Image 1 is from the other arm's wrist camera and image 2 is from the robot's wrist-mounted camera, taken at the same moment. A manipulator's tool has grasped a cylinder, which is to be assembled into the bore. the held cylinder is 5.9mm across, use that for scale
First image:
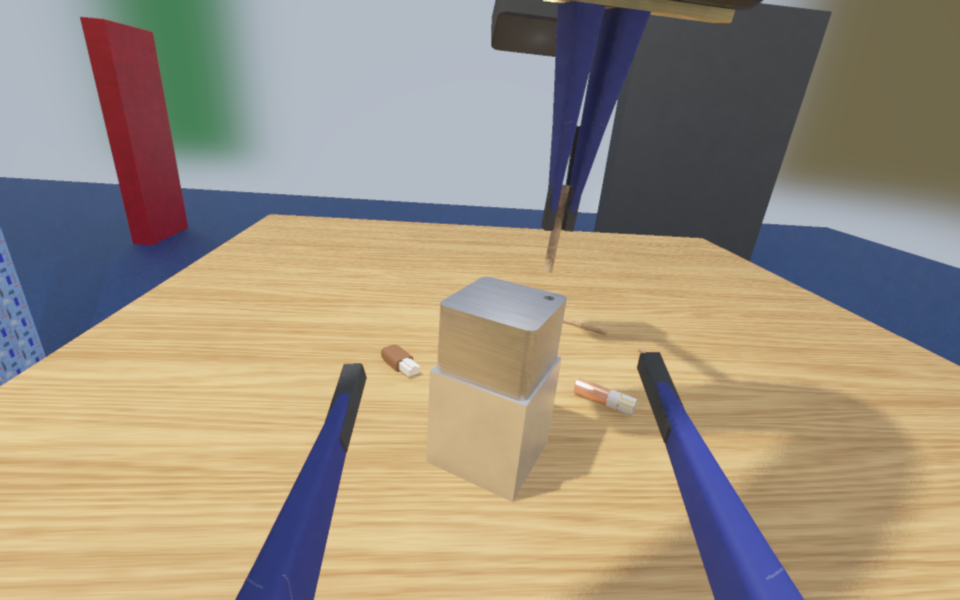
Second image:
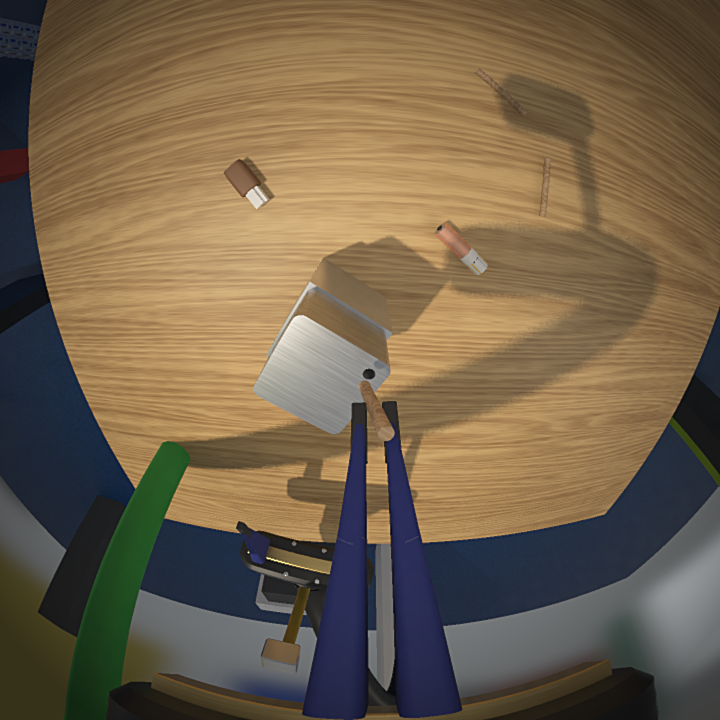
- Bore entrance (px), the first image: (549, 298)
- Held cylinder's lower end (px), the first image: (547, 272)
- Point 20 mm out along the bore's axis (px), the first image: (553, 267)
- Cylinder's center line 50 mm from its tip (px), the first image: (564, 189)
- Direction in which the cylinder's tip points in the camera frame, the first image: [-0.19, 0.98, 0.10]
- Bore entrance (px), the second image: (369, 374)
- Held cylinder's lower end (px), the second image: (364, 386)
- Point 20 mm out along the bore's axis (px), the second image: (369, 396)
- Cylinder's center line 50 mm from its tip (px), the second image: (384, 430)
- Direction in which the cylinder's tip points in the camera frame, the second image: [-0.13, -0.24, 0.96]
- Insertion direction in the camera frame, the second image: [0.01, -0.50, 0.86]
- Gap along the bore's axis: 0.0158 m
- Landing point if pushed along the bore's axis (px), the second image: (364, 369)
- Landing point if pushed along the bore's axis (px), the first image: (543, 296)
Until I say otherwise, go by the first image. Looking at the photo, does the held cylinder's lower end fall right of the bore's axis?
No
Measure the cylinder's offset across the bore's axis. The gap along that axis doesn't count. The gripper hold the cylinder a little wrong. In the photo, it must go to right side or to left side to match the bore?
Right side
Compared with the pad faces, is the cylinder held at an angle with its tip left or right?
Left
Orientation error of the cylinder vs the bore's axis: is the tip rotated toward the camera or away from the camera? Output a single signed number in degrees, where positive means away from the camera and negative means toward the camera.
-17.7
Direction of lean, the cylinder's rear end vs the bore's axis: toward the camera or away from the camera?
Away
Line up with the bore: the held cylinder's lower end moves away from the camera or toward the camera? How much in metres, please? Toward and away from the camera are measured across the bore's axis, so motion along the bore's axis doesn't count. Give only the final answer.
Toward, 0.0022 m
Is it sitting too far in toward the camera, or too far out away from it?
Too far out away from it
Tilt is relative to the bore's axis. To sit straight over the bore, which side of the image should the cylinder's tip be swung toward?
Right
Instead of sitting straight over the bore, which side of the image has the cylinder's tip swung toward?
Left
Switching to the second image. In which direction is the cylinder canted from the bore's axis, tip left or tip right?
Left
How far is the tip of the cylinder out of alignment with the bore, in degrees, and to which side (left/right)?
8.6 degrees, left
